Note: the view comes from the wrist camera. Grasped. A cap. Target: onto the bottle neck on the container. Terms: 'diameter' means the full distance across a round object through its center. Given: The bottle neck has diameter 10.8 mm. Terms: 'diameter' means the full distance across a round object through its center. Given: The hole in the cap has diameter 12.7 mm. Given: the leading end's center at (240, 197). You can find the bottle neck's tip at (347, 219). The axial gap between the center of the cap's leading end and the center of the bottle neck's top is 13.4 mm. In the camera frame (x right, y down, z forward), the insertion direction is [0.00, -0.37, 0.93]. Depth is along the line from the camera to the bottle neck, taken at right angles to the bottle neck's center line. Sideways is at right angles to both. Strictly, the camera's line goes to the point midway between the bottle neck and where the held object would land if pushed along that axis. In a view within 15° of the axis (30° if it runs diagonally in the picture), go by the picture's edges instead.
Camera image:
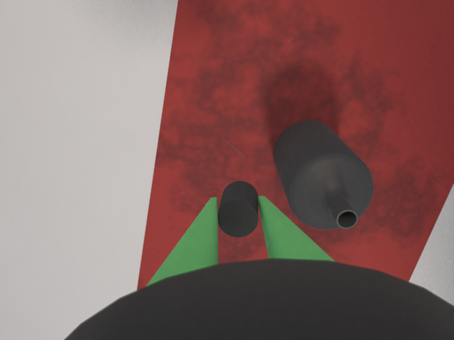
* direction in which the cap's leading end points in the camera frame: [0.08, -0.32, 0.94]
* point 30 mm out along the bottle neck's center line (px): (369, 255)
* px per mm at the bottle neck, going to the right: 2.1
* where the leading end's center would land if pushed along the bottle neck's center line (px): (239, 185)
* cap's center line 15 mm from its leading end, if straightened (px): (241, 214)

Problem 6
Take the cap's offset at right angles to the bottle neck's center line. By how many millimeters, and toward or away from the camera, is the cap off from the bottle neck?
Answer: 36.4 mm toward the camera.

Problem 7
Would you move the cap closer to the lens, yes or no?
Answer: No

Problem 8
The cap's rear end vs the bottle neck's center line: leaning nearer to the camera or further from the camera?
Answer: nearer

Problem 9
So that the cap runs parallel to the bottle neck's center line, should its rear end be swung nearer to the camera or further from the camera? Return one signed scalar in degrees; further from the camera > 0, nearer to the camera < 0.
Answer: 4
